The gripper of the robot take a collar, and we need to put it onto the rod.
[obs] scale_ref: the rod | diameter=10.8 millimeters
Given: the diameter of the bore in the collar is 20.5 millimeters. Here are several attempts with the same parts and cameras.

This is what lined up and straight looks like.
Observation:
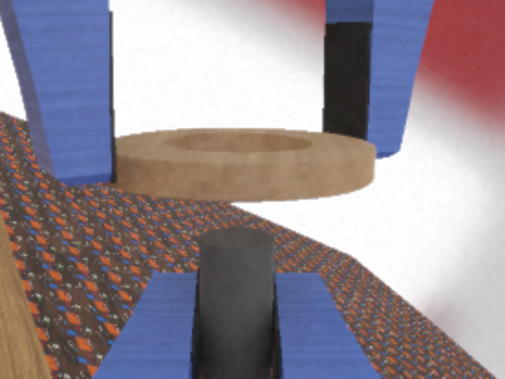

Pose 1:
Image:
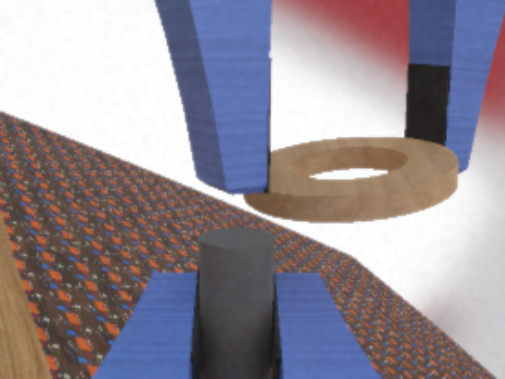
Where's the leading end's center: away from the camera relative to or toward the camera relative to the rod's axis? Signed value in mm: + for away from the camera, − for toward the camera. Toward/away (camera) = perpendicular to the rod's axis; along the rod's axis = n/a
23.3

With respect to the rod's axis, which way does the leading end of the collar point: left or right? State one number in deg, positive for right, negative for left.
7

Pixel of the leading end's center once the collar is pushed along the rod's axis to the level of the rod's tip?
(349, 205)

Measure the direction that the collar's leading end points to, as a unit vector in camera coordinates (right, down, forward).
[0.13, 0.90, 0.41]

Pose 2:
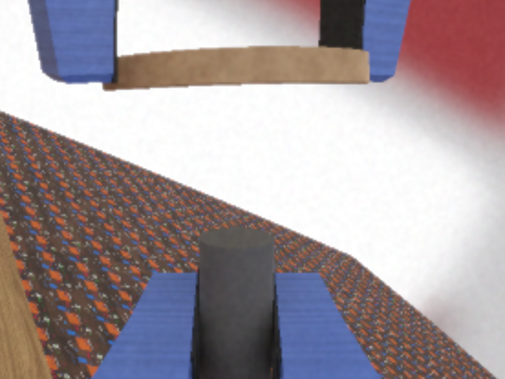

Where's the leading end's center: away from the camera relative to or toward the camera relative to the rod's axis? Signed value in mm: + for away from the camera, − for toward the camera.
4.7

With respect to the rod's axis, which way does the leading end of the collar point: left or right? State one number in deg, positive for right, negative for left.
2

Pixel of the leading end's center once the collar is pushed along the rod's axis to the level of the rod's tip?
(234, 228)

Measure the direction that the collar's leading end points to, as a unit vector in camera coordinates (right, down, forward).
[0.03, 0.96, 0.28]

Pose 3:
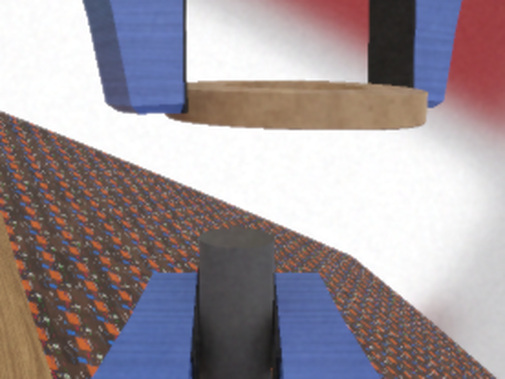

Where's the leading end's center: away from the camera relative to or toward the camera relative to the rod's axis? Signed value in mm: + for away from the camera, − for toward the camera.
5.7

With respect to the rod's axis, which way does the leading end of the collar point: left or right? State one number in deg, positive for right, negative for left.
0

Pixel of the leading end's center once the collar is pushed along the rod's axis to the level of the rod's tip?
(292, 228)

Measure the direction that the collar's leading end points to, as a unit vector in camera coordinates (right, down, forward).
[0.00, 0.94, 0.34]

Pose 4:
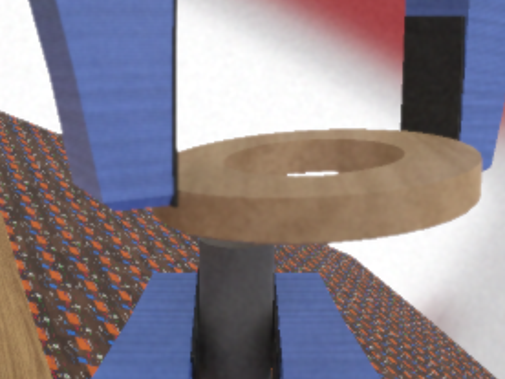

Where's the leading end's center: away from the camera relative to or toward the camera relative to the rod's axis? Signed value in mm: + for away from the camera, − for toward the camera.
-15.4

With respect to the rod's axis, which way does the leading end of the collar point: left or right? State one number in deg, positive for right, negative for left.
5

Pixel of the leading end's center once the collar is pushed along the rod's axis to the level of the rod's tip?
(312, 274)

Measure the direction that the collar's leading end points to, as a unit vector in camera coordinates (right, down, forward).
[0.08, 0.93, 0.36]
